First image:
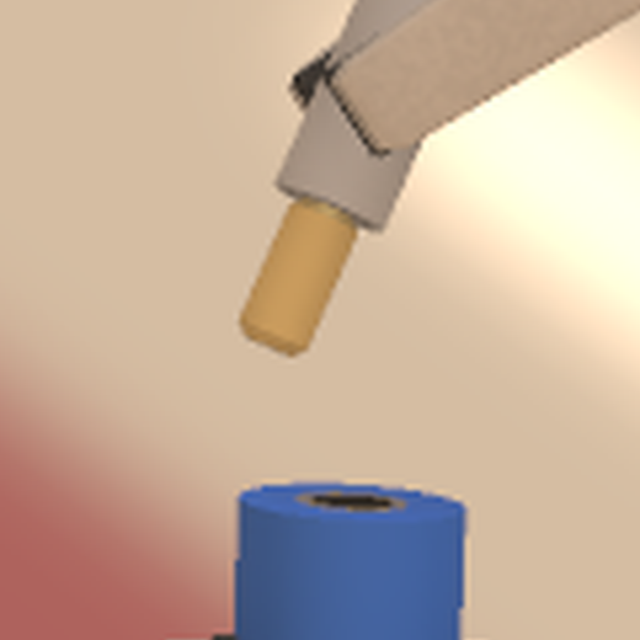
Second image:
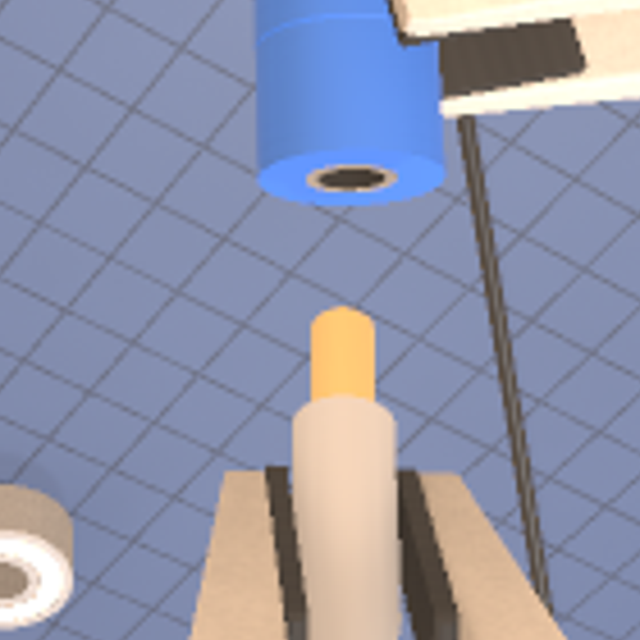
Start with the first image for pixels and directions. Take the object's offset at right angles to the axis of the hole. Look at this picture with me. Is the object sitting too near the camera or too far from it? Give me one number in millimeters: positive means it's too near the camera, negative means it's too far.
+0.9 mm
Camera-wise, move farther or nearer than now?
Farther
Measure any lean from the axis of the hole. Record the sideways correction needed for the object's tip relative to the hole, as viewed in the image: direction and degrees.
Right, 21°
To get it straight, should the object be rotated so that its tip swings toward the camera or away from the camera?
Away from the camera
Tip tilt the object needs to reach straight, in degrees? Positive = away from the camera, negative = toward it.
+9°
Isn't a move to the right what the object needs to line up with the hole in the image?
Yes
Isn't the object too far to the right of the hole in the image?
No
